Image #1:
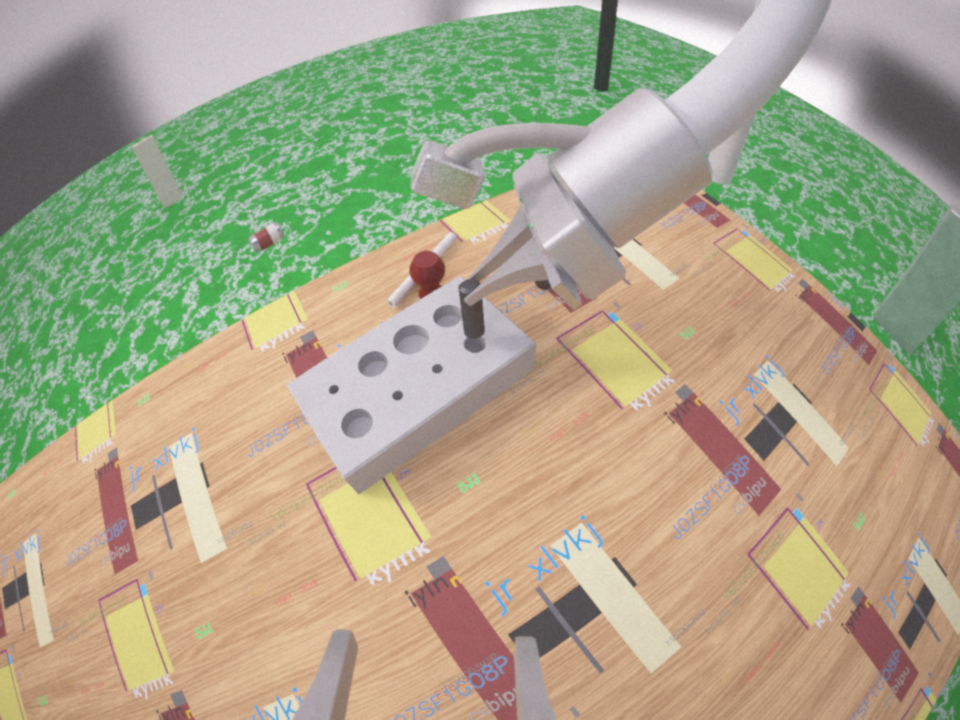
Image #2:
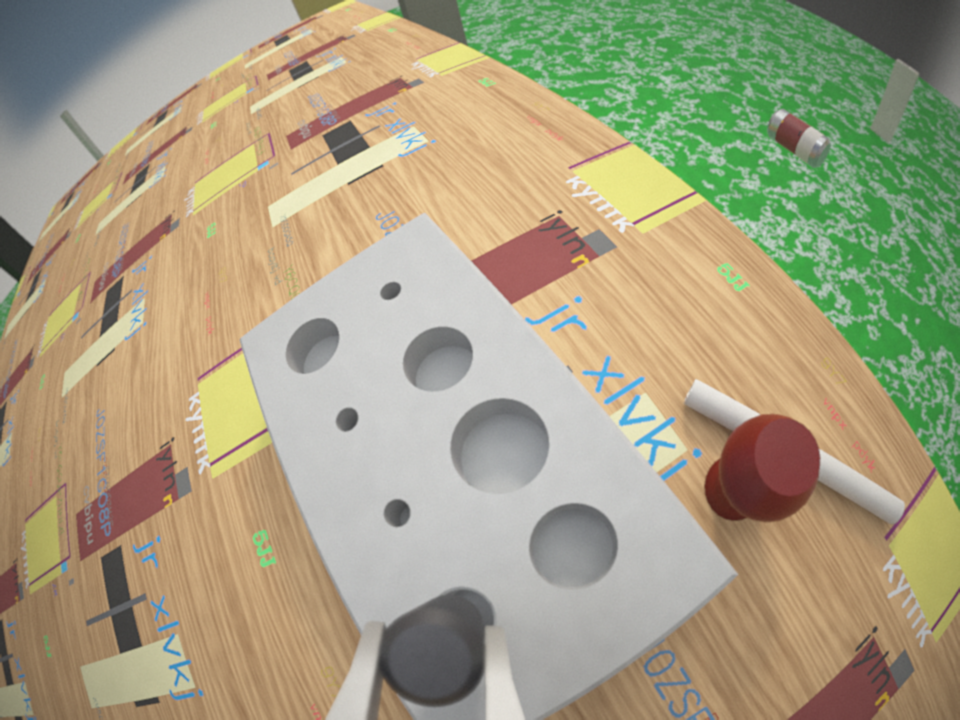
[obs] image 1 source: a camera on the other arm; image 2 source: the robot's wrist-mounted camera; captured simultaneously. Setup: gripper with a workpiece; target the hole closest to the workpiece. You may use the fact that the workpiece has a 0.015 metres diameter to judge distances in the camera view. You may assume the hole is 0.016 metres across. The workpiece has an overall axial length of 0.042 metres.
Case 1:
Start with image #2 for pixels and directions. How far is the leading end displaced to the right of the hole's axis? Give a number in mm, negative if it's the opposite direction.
0.0
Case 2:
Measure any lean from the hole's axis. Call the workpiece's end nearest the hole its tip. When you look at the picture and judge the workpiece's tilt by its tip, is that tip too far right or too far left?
The tip is too far left.
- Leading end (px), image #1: (474, 333)
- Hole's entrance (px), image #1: (475, 343)
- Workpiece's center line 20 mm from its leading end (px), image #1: (472, 311)
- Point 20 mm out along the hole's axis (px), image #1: (473, 326)
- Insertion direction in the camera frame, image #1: [0.04, 0.56, 0.83]
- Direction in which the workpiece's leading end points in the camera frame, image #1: [0.07, 0.70, 0.71]
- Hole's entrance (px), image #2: (462, 619)
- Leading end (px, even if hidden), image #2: (450, 625)
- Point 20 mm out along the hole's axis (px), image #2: (440, 629)
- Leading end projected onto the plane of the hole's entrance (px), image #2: (462, 619)
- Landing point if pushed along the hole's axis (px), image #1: (475, 343)
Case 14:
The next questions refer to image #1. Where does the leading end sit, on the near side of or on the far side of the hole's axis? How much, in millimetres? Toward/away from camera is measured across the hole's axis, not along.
0.0 mm
